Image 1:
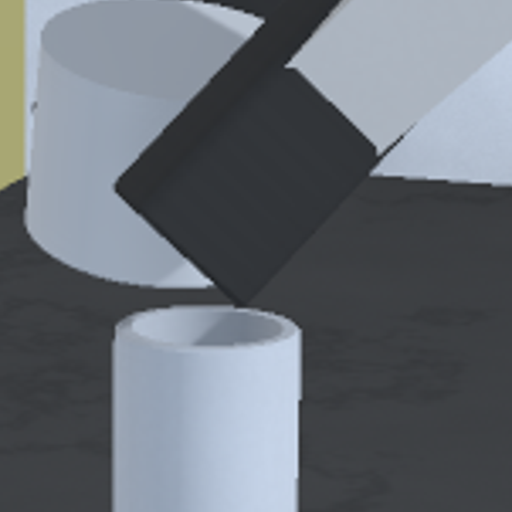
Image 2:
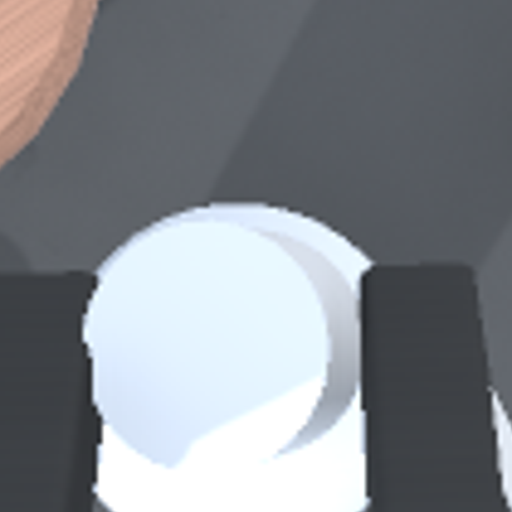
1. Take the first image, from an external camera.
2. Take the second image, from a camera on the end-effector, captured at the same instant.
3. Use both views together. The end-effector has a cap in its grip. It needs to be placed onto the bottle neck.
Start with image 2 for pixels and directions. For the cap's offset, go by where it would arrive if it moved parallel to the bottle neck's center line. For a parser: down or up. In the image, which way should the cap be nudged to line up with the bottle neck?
down

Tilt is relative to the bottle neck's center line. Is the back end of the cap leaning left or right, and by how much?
Left, 13°

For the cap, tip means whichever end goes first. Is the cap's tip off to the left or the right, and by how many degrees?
The right, 13°

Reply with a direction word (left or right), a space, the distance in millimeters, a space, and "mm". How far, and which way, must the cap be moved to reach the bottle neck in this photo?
left 3.5 mm

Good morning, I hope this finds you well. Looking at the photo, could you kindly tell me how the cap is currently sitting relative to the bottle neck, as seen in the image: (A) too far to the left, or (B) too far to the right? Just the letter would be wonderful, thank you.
B

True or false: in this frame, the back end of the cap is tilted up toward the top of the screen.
False

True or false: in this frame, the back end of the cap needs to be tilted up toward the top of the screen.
True
